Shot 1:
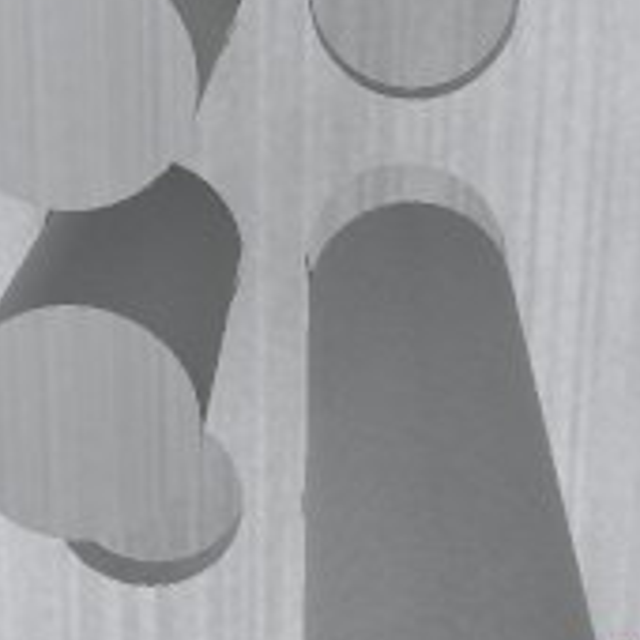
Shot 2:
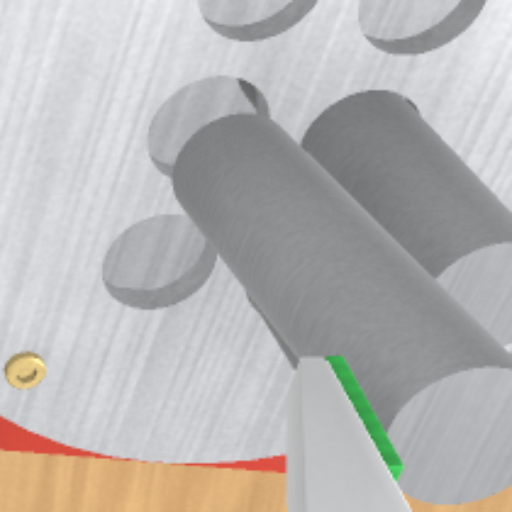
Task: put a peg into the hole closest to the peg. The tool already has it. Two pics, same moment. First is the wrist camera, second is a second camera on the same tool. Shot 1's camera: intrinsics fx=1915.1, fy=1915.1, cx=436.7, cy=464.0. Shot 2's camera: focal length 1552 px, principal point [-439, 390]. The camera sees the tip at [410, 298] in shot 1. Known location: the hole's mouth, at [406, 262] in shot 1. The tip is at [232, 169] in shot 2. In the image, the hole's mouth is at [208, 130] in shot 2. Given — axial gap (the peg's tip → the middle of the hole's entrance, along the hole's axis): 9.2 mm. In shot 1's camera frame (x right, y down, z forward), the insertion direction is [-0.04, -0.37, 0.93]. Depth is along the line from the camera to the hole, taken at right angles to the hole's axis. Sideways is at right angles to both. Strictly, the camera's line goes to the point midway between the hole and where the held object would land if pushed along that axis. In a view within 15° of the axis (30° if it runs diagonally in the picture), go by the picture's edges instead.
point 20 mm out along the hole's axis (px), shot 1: [413, 352]
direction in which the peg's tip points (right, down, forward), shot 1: [-0.05, -0.46, 0.89]
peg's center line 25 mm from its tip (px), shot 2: [318, 266]
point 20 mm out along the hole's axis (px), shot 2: [266, 216]
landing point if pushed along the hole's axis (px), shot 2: [207, 131]
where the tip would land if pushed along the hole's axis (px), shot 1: [407, 260]

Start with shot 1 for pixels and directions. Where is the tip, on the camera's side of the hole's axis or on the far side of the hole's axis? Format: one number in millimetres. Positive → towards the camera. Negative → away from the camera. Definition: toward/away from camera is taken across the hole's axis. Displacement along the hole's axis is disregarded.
0.1

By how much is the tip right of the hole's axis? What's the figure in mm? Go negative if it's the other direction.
0.1

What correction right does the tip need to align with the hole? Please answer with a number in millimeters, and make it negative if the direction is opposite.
-0.1

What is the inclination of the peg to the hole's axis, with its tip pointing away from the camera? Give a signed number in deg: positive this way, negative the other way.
-6

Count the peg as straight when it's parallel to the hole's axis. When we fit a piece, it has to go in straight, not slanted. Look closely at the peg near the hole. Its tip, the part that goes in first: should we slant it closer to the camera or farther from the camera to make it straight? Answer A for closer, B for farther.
B

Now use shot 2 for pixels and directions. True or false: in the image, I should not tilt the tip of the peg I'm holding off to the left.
True

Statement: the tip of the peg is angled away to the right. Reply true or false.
false
